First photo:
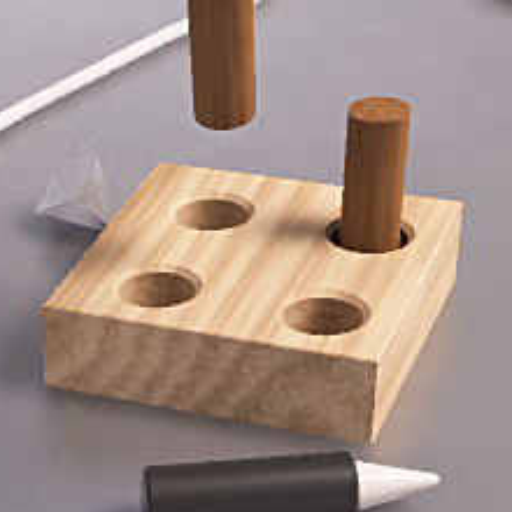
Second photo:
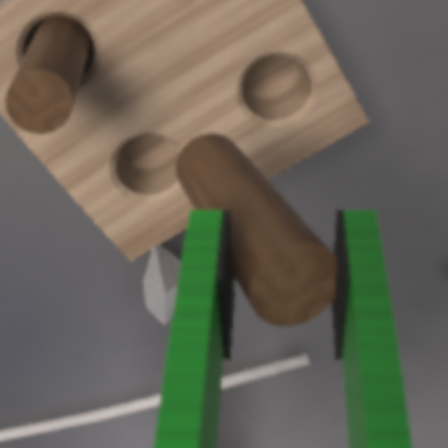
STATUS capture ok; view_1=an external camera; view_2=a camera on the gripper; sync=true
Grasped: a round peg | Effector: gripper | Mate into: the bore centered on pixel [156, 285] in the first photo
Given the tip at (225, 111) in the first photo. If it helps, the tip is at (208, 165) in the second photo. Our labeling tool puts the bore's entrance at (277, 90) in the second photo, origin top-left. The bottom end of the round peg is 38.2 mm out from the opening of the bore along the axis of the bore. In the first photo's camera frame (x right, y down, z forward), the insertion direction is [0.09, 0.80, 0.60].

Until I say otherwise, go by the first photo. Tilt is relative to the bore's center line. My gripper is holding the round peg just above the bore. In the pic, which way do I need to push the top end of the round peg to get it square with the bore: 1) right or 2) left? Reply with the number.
1
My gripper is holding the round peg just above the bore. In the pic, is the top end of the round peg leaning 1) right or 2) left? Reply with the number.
2
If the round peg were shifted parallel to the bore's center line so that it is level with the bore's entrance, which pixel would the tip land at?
(221, 255)
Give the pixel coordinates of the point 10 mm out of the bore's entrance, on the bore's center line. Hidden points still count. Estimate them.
(156, 248)
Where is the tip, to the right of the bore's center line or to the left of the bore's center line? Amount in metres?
0.0155 m right
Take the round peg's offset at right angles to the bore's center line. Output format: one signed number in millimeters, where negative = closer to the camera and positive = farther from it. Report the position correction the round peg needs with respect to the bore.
-14.7
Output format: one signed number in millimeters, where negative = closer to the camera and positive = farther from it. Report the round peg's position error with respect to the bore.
14.7
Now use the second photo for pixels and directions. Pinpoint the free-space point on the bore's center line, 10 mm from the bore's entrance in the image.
(284, 104)
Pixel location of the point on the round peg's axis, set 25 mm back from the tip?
(244, 214)
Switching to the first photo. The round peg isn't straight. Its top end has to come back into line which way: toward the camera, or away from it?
away
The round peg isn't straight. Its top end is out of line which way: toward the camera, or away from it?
toward
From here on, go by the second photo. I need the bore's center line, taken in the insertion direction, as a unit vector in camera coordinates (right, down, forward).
[-0.18, -0.59, 0.79]
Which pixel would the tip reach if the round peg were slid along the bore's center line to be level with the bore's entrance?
(196, 97)
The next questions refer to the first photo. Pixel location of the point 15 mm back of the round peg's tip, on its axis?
(222, 57)
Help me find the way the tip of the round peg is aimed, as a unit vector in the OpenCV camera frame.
[0.17, 0.66, 0.73]
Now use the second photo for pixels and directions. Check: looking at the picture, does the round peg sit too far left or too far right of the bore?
Too far left
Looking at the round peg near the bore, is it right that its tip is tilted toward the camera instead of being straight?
No
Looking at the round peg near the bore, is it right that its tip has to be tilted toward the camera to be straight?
Yes
